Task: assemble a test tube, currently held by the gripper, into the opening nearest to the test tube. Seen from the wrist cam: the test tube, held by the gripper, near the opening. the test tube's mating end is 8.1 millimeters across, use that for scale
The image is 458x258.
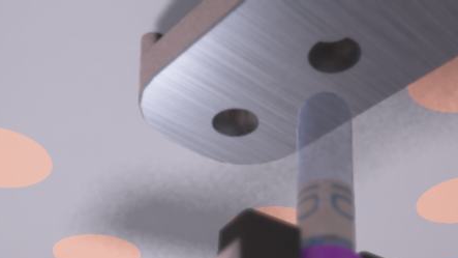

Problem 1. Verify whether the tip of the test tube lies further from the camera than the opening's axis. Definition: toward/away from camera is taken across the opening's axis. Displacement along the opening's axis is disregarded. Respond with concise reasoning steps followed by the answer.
Tip at (324, 99), opening at (334, 55)
Gap along the axis ≈ 10.4 mm
Pushed straight in, it lands at (319, 45)
Its miss has a component of 12.1 px nearer to the camera
Scale that way ≈ 4.32 px/mm
Offset = 12.1 / 4.32 = 2.8 mm
Final answer: no

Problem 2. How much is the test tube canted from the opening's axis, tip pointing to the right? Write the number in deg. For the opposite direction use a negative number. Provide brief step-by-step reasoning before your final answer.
Tip at (324, 99)
20 mm back along its center line: (325, 210)
If it were straight, that would be at (334, 215)
The difference has a component of 8.7 px to the left
At about 7.16 px/mm, that's 8.7 / 7.16 = 1.2 mm
Its back end leans asin(1.2 / 20) = 3° that way, so its tip points to the right
Final answer: 3

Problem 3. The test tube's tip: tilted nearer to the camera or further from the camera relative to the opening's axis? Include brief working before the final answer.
If it were straight, the test tube would be seen about 53° from end-on
It's seen about 49° from end-on
Its back end leans 53 - 49 = 4° nearer to the camera, so its tip points further from the camera
Final answer: further

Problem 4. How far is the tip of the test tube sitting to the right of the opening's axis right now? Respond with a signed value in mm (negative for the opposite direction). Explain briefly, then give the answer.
Tip at (324, 99), opening at (334, 55)
Gap along the axis ≈ 10.4 mm
Pushed straight in, it lands at (319, 45)
Its miss has a component of 13.9 px to the left
Scale that way ≈ 6.32 px/mm
Offset = 13.9 / 6.32 = 2.2 mm
Final answer: -2.2

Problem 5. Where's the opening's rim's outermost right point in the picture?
(361, 51)

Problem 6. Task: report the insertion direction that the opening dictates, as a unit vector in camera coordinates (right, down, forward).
[-0.04, -0.92, 0.38]

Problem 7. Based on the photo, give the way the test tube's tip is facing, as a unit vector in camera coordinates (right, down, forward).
[0.03, -0.89, 0.45]

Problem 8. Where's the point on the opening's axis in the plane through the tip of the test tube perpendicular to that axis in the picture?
(339, 108)
